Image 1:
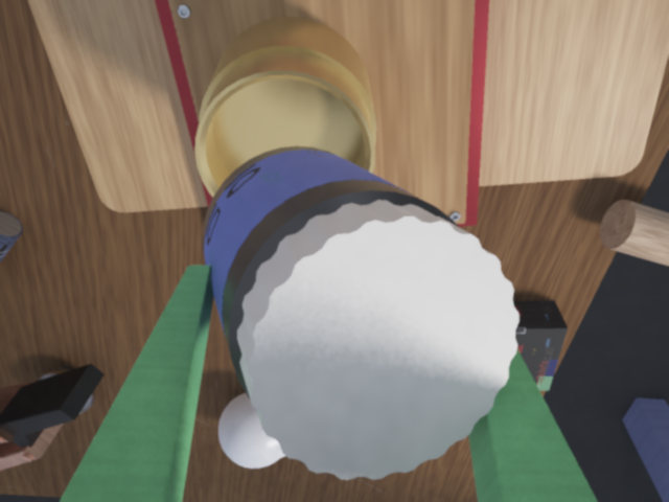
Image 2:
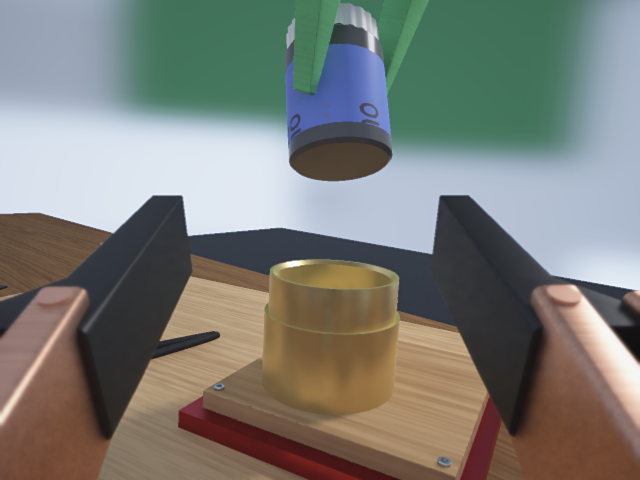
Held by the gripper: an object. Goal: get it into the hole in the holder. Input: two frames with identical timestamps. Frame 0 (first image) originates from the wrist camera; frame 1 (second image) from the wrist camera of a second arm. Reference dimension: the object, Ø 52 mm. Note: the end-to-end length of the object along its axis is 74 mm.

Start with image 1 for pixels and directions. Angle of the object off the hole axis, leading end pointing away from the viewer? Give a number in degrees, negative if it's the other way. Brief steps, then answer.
Leading end at (294, 236)
50 mm back along its center line: (348, 302)
If it were straight, that would be at (285, 368)
The difference has a component of 56.0 px toward the viewer
At about 3.41 px/mm, that's 56.0 / 3.41 = 16.4 mm
Its back end leans asin(16.4 / 50) = 19° that way, so its leading end points away from the viewer
=> 19

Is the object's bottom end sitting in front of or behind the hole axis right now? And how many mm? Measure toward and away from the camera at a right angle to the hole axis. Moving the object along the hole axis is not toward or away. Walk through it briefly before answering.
Image 1: leading end at (294, 236), hole at (285, 158)
Image 2: leading end at (340, 163), hole at (334, 272)
Let g be the gap along the axis, d the offset away from image 1's camera, and s the offset to the right in image 1
s ≈ 5.1 mm
In image 1 it looks 21.5 mm out along the axis: 0.46 g + 0.89 d - 0.02 s = 21.5
In image 2 it looks 54.5 mm out along the axis: 0.97 g - 0.14 d + 0.18 s = 54.5
Solving: g = 54.7 mm, d = -4.0 mm
=> 4.0 mm in front

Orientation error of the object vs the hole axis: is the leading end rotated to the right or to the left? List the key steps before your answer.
Leading end at (294, 236)
50 mm back along its center line: (348, 302)
If it were straight, that would be at (285, 368)
The difference has a component of 54.7 px to the right
At about 4.69 px/mm, that's 54.7 / 4.69 = 11.7 mm
Its back end leans asin(11.7 / 50) = 14° that way, so its leading end points to the left
=> Left
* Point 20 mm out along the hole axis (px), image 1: (282, 186)
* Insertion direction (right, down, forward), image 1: [-0.01, -0.59, 0.81]
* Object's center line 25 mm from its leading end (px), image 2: (337, 118)
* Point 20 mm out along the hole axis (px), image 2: (336, 233)
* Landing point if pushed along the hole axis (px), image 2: (334, 269)
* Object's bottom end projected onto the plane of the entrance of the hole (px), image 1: (300, 150)
